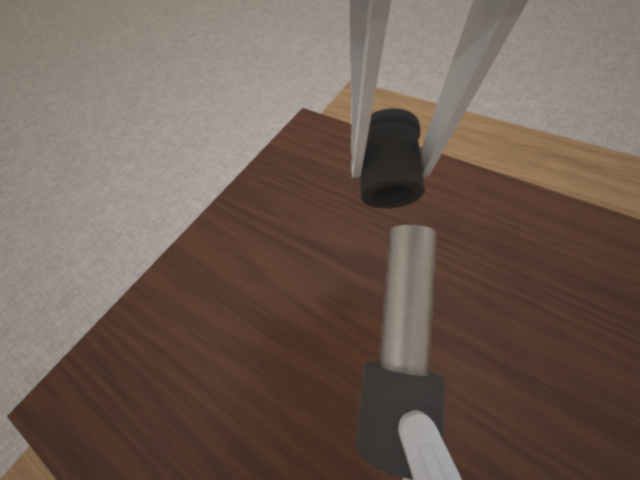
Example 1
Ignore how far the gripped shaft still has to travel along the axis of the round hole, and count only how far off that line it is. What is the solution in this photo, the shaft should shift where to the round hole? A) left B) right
A
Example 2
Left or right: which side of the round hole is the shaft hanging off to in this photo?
right
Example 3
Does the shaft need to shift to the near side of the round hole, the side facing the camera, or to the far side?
far
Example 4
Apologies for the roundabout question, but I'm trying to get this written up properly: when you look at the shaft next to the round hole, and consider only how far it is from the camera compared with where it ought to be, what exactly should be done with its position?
Move it farther from the camera
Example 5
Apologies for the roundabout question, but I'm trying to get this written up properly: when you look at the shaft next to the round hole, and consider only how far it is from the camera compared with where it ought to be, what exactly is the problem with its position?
It's too close to the camera
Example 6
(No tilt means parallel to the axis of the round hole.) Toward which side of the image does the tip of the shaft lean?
Right
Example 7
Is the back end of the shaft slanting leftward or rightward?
It slants leftward.
